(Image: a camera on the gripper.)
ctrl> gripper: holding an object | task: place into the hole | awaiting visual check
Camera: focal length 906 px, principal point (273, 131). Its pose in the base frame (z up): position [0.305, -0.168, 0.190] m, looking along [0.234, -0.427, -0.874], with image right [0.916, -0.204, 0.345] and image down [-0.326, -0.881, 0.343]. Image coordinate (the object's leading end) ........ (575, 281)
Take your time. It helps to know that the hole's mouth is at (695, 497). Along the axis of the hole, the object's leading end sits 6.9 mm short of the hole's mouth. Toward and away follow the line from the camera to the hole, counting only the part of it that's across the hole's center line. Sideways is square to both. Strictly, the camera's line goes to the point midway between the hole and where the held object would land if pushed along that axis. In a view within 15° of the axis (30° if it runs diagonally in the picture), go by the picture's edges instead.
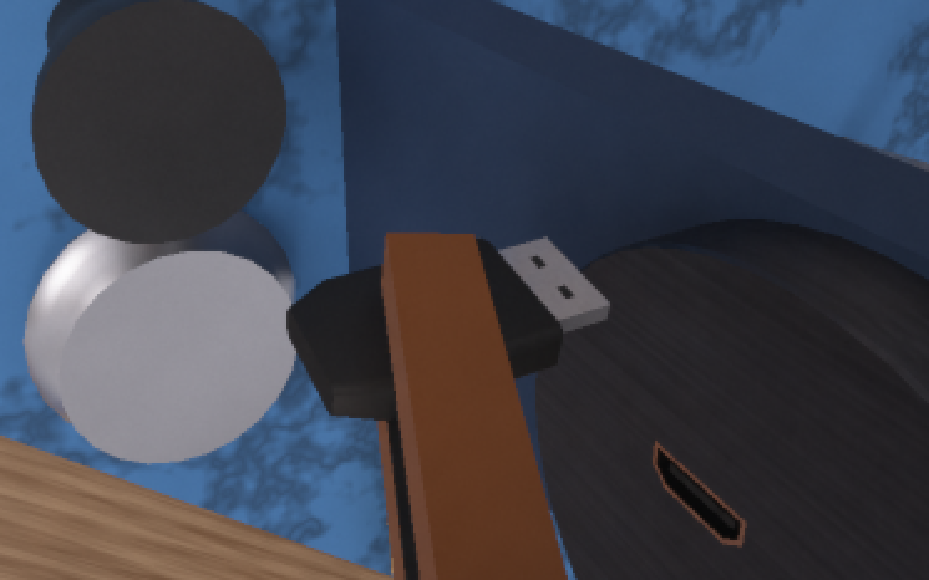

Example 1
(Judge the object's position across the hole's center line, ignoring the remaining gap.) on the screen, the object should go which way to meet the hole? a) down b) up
a
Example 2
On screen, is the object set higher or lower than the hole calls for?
higher
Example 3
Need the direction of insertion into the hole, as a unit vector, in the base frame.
[0.99, -0.14, 0.00]
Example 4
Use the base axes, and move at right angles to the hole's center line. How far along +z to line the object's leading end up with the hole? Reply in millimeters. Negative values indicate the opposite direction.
+18
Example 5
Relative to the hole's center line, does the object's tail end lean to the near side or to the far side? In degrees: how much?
0.0 degrees
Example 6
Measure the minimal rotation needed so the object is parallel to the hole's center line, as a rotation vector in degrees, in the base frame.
[0, 0, 0]
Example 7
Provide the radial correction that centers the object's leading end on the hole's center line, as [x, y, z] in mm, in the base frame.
[-3.5, -24.8, 17.9]
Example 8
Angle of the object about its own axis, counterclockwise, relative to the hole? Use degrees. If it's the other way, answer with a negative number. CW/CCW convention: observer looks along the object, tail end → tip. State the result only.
-11.6
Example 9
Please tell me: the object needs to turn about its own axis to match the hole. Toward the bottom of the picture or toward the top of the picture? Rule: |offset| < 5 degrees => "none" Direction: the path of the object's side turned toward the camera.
Up
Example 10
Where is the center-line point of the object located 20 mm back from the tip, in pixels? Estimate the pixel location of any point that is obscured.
(445, 319)
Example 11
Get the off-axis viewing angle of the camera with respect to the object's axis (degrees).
57.8
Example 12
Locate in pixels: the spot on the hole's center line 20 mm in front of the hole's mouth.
(567, 547)
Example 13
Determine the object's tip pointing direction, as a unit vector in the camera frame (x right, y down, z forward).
[0.94, -0.20, 0.29]
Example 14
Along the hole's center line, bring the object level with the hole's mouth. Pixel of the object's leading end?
(617, 268)
